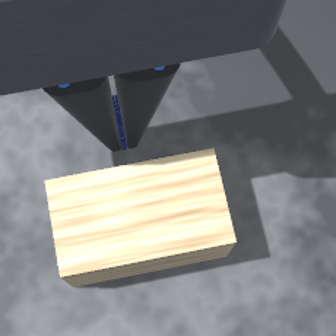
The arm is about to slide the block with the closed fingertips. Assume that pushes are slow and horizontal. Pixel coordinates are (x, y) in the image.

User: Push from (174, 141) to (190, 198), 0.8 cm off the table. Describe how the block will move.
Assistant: It slides, and turns clockwise by about 25° (seen from above).
